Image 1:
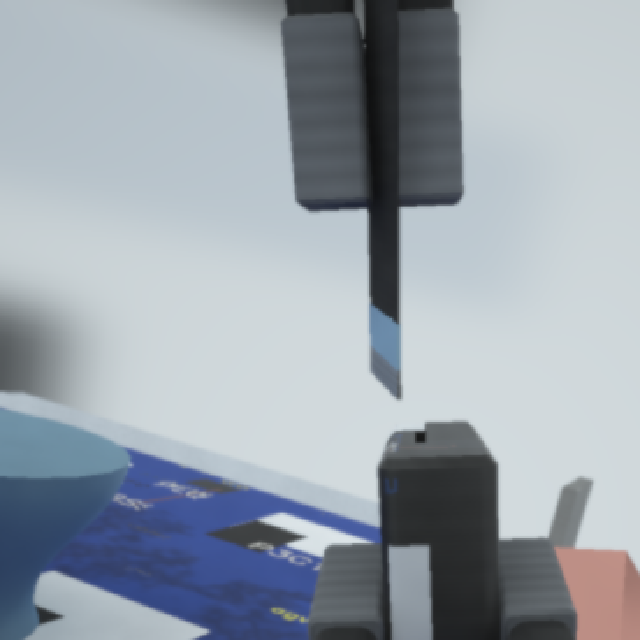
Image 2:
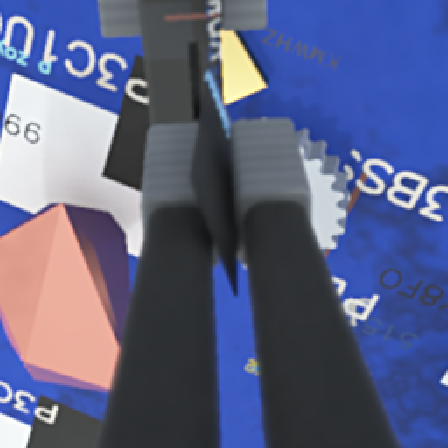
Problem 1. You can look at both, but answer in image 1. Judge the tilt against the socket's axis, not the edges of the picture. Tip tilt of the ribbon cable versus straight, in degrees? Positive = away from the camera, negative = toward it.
+13°
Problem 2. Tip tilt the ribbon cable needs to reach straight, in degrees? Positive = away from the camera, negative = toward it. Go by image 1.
-13°
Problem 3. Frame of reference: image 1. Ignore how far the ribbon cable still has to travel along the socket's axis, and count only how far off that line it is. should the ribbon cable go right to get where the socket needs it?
yes
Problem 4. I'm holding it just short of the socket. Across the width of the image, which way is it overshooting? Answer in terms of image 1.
To the left.
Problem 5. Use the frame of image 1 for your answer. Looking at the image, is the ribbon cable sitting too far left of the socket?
Yes
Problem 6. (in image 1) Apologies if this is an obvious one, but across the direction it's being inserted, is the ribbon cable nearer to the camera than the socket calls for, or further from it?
further
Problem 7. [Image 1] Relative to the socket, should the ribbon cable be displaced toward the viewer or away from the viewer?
Toward the viewer
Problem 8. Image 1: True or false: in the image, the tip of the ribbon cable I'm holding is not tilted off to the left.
False
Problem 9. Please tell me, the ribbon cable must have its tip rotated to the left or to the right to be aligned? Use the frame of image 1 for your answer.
To the right.
